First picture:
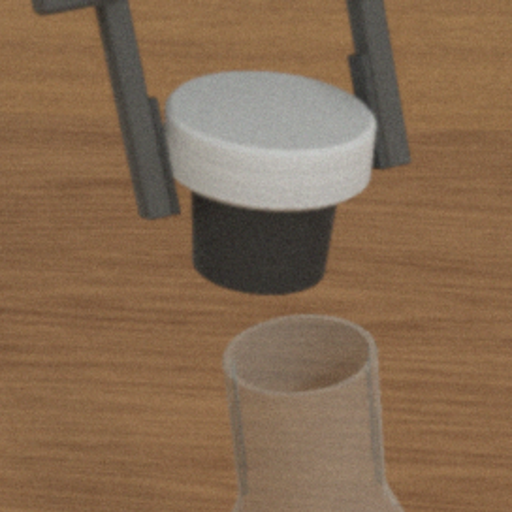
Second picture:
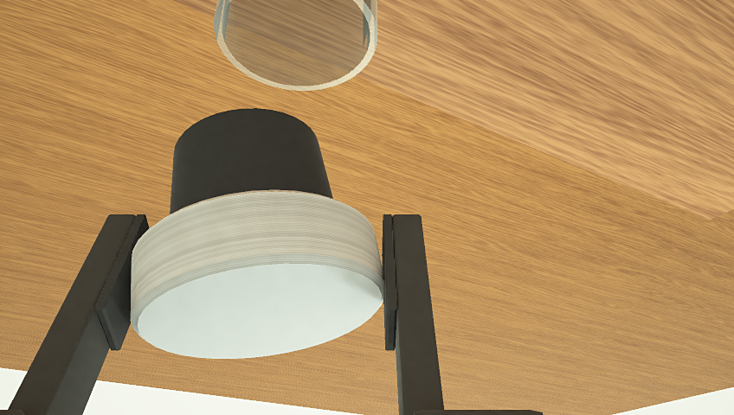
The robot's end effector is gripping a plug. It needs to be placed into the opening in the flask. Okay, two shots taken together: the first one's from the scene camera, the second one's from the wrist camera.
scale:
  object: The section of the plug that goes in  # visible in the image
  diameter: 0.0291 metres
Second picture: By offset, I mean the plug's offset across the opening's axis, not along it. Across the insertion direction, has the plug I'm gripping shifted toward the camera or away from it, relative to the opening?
It has shifted away from the camera.
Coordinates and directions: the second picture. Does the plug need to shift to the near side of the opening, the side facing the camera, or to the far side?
near
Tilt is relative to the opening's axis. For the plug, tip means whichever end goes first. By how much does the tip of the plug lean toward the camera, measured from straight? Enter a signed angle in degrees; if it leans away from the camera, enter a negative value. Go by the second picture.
-2.1°
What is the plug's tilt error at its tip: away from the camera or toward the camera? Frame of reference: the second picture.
The tip is off by 2.1° away from the camera.
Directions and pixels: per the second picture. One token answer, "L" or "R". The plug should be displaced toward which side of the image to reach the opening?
R
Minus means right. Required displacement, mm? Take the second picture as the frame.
-7.2 mm
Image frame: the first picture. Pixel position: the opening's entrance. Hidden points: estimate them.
[299, 354]
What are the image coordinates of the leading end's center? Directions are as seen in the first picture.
[258, 265]
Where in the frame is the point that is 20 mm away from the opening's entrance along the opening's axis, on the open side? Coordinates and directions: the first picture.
[292, 270]
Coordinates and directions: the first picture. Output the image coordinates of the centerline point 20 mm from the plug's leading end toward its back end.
[266, 171]
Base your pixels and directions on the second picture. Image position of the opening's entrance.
[296, 36]
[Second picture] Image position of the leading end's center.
[248, 155]
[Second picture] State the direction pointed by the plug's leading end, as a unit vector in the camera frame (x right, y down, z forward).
[-0.17, -0.85, 0.50]
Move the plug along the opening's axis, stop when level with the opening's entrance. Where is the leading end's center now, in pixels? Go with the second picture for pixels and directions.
[259, 54]
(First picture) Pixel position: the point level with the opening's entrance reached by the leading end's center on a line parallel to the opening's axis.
[270, 374]
